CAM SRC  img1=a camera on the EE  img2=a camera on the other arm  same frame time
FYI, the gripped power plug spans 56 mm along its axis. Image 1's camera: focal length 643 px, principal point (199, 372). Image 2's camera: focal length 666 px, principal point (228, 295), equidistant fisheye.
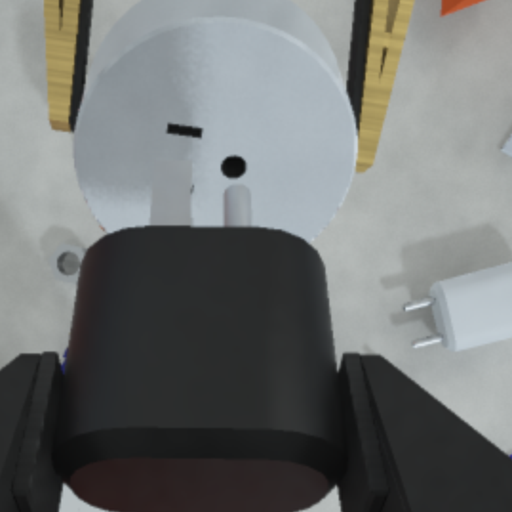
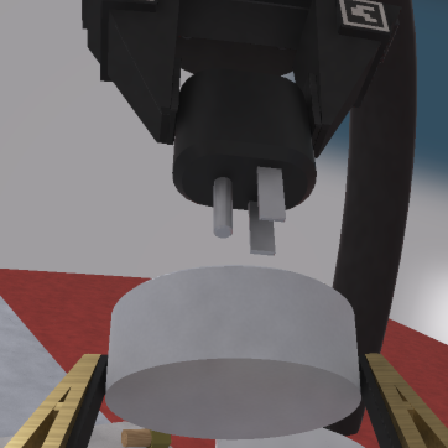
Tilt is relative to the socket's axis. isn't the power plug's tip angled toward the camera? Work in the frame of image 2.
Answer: yes
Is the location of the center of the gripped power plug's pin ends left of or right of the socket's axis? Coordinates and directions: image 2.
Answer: right
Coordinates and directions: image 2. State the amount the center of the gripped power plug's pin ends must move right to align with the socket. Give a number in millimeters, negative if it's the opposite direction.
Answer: -1.5
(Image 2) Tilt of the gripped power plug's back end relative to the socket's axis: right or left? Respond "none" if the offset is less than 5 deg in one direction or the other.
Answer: none
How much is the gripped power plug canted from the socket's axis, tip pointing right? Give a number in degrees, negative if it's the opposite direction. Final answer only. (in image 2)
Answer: 1
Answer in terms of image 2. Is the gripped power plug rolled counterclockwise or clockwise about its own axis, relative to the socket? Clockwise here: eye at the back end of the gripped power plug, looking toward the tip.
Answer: counterclockwise
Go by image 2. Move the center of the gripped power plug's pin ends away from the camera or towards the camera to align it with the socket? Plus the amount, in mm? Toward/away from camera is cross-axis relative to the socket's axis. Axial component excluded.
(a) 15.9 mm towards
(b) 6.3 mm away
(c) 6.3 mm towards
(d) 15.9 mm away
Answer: b
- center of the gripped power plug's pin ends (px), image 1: (203, 192)
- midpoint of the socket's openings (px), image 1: (205, 163)
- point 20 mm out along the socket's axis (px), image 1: (205, 221)
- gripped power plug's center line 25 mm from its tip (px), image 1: (202, 304)
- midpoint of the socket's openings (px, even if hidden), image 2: (241, 322)
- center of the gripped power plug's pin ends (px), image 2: (247, 235)
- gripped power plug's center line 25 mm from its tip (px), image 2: (244, 166)
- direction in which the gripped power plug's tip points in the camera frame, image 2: [0.01, 0.80, -0.60]
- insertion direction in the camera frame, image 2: [0.00, 0.89, -0.46]
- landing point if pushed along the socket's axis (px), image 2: (248, 310)
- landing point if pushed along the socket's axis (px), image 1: (203, 133)
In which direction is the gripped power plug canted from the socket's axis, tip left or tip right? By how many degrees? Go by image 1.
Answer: 1 deg right
